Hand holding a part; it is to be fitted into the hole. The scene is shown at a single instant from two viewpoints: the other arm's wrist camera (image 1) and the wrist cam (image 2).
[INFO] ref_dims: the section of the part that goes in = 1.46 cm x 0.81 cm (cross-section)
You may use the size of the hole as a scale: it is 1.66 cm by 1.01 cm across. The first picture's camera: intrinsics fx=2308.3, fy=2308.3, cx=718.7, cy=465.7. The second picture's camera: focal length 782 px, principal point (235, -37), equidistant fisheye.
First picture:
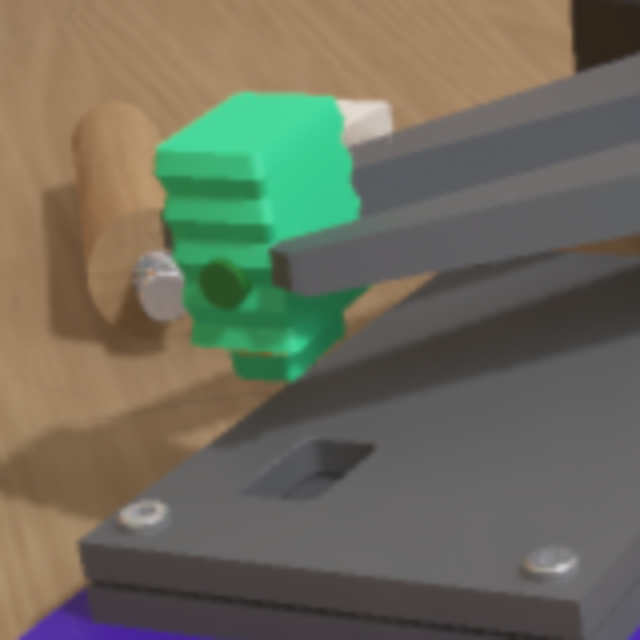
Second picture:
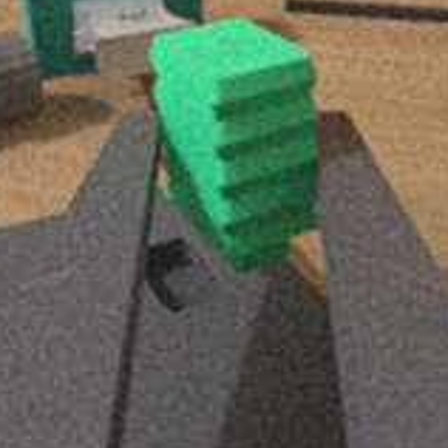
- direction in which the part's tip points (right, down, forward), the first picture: [0.09, 0.88, 0.47]
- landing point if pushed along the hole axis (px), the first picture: (303, 431)
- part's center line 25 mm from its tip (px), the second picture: (230, 79)
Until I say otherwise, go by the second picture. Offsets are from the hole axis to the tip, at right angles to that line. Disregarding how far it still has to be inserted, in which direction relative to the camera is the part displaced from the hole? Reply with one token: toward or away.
toward
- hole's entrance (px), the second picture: (178, 271)
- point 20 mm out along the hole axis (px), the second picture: (169, 163)
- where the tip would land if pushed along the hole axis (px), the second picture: (243, 294)
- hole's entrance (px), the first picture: (309, 467)
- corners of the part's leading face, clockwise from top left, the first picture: (235, 378), (292, 329), (347, 333), (291, 383)
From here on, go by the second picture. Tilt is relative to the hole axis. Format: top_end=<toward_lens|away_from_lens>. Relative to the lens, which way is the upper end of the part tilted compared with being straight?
top_end=away_from_lens
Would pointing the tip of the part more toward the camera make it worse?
Yes
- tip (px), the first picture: (292, 355)
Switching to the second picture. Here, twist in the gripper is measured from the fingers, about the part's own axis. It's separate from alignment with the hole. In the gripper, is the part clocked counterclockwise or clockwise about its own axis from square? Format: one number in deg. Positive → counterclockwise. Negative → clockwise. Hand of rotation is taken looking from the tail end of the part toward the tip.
27
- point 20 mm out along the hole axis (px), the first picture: (285, 308)
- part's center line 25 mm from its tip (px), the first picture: (254, 160)
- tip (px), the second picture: (241, 242)
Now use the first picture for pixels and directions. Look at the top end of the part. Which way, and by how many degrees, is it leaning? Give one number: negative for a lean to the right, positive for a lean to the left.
+2°
